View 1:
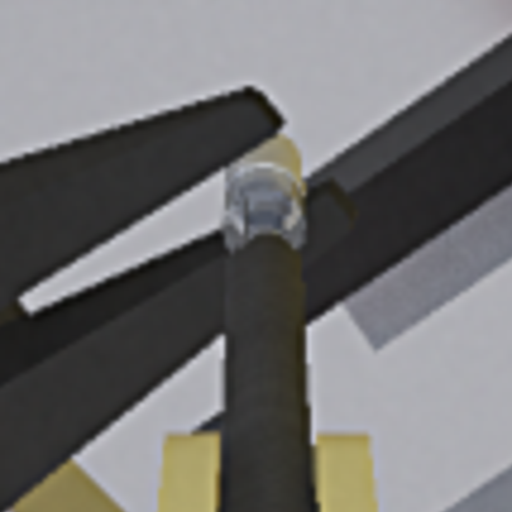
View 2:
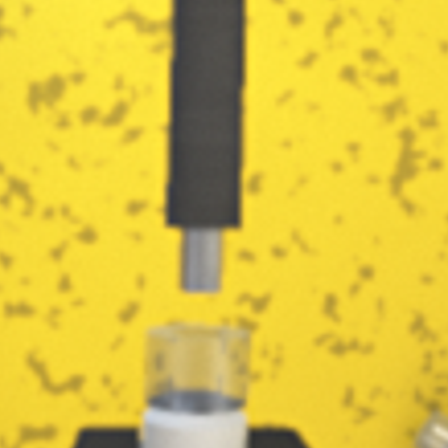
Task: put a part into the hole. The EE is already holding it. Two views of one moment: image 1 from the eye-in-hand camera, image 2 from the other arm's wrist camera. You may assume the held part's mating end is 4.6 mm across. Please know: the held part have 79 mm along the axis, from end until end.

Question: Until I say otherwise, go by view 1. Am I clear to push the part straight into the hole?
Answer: Yes. It's lined up and straight, so guide it straight in.
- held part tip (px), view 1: [263, 242]
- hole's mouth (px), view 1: [263, 228]
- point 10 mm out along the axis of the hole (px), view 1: [263, 260]
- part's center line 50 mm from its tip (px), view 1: [266, 447]
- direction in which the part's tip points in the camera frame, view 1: [-0.01, -0.46, 0.89]
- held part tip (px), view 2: [200, 290]
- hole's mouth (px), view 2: [198, 332]
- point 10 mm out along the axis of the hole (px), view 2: [201, 240]
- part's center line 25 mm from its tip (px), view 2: [207, 57]
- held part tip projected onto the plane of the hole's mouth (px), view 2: [198, 332]
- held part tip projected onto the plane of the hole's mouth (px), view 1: [263, 228]
